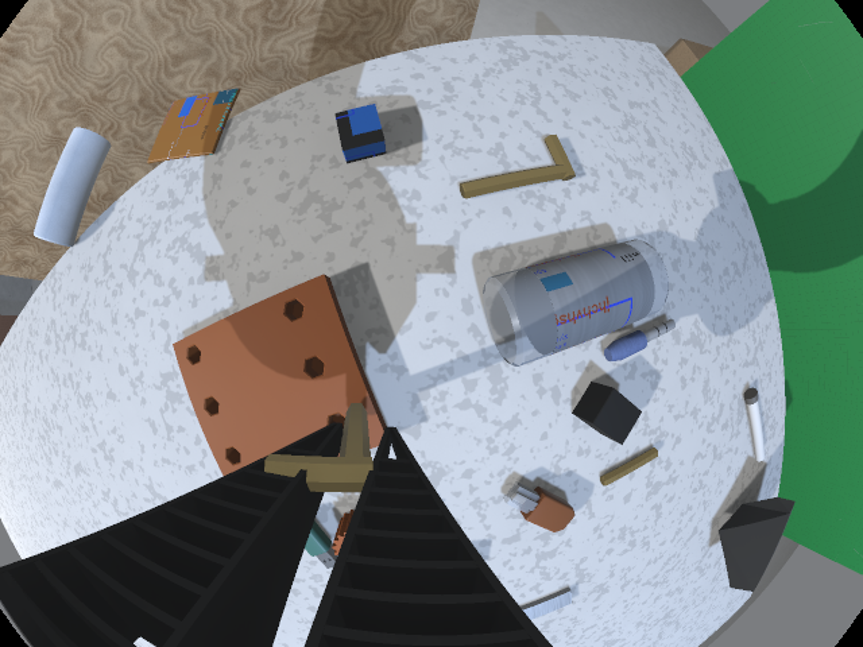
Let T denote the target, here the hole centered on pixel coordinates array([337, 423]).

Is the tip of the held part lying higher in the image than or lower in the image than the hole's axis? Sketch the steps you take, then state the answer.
Tip at (356,411), hole at (337,423)
Gap along the axis ≈ 2.6 mm
Pushed straight in, it lands at (357,410)
Its miss has a component of 13.9 px toward the top of the picture
Scale that way ≈ 2.15 px/mm
Offset = 13.9 / 2.15 = 6.5 mm
=> higher
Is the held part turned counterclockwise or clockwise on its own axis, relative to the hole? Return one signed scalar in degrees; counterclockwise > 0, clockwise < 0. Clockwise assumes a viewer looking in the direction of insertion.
-22
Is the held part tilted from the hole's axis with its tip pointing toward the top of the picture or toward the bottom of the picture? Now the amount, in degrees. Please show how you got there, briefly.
Tip at (356,411)
50 mm back along its center line: (355,455)
If it were straight, that would be at (331,455)
The difference has a component of 0.1 px toward the top of the picture
At about 3.19 px/mm, that's 0.1 / 3.19 = 0.0 mm
Its rear end leans asin(0.0 / 50) = 0° that way
=> 0°
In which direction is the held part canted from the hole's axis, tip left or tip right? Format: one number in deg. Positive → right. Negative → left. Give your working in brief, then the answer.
Tip at (356,411)
50 mm back along its center line: (355,455)
If it were straight, that would be at (331,455)
The difference has a component of 23.4 px right
At about 3.44 px/mm, that's 23.4 / 3.44 = 6.8 mm
Its rear end leans asin(6.8 / 50) = 8° that way, so its tip points left
=> -8
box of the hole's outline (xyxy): [327, 413, 347, 433]
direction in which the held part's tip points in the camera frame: [-0.21, 0.01, 0.98]
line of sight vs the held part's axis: 15°
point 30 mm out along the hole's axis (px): (320,446)
